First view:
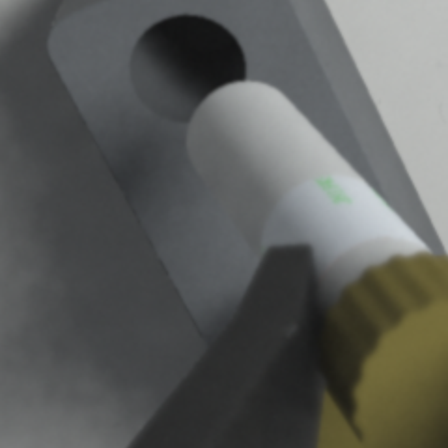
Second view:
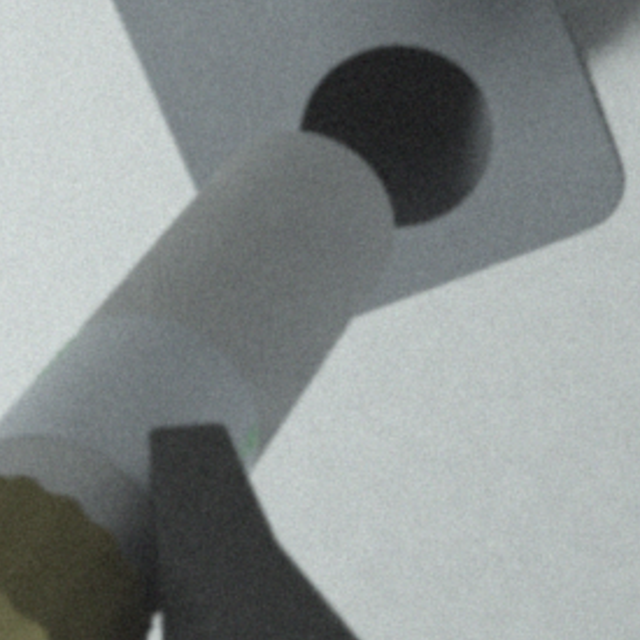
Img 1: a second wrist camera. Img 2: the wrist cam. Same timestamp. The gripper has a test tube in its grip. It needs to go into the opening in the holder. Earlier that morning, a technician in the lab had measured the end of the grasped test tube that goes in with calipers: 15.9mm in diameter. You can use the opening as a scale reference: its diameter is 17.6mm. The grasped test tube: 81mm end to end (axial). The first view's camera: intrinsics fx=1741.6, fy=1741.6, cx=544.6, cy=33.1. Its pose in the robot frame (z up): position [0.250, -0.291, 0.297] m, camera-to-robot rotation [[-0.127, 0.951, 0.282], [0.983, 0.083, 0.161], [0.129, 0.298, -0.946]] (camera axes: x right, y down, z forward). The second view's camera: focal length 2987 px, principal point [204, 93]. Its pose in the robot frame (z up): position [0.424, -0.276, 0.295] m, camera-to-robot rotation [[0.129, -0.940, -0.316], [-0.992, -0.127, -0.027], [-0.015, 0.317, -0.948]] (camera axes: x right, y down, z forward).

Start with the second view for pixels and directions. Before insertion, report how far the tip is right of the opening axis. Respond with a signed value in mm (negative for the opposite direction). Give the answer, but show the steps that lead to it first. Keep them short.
Tip at [303, 218], opening at [396, 137]
Gap along the axis ≈ 24.9 mm
Pushed straight in, it lands at [298, 120]
Its miss has a component of 95.3 px left
Scale that way ≈ 11.1 px/mm
Offset = 95.3 / 11.1 = 8.6 mm
Answer: -8.6
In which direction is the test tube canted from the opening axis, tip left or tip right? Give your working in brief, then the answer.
Tip at [303, 218]
50 mm back along its center line: [103, 480]
If it were straight, that would be at [316, 487]
The difference has a component of 212.5 px left
At about 14.95 px/mm, that's 212.5 / 14.95 = 14.2 mm
Its tail end leans asin(14.2 / 50) = 16° that way, so its tip points right
Answer: right
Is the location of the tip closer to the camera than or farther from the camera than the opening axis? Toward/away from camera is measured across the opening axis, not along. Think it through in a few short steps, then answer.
The second view: tip at [303, 218], opening at [396, 137]
The first view: tip at [241, 133], opening at [188, 69]
Let g be the gap along the axis, d the offset away from the second view's camera, and s the offset to the right in the second view
s ≈ -8.6 mm
In the second view it looks 5.6 mm out along the axis: 0.33 g + 0.94 d + 0.04 s = 5.6
In the first view it looks 7.5 mm out along the axis: 0.32 g - 0.89 d + 0.32 s = 7.5
Solving: g = 25.1 mm, d = -2.5 mm
Answer: closer
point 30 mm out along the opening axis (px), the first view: [174, 139]
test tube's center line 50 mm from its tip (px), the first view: [352, 270]
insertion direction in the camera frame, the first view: [-0.13, -0.30, 0.95]
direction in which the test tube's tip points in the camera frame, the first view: [-0.41, -0.26, 0.88]
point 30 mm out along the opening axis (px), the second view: [413, 260]
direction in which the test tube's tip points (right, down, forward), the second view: [0.30, -0.31, 0.90]
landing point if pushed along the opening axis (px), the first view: [247, 76]
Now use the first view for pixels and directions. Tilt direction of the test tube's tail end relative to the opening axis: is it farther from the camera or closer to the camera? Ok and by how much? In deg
closer, 4 deg
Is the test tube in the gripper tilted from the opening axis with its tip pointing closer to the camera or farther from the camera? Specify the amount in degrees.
farther, 4 deg
